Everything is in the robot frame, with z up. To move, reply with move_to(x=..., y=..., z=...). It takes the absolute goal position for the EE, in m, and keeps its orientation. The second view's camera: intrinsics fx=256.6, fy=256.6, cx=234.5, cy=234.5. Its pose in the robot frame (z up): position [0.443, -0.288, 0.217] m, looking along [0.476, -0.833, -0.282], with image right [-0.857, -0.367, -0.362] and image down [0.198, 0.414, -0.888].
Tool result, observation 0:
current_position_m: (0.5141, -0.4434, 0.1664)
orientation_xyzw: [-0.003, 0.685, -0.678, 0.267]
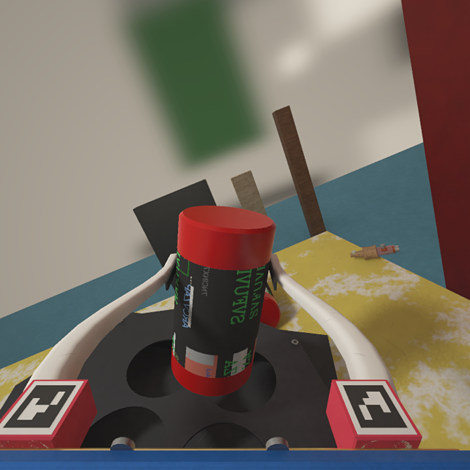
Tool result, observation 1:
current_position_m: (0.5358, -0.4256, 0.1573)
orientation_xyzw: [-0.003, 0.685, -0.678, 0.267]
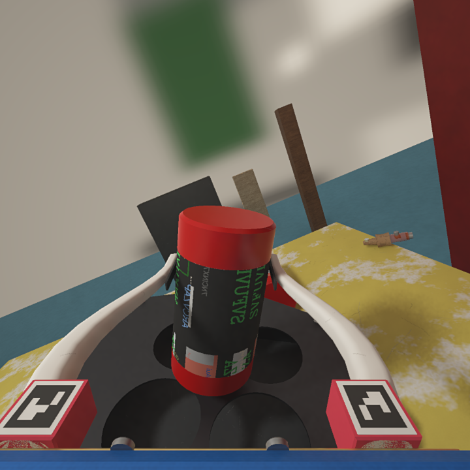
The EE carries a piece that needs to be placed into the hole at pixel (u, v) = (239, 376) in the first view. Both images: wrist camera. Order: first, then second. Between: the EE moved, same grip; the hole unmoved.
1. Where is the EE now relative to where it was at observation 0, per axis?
(0.0217, 0.0178, -0.0091)
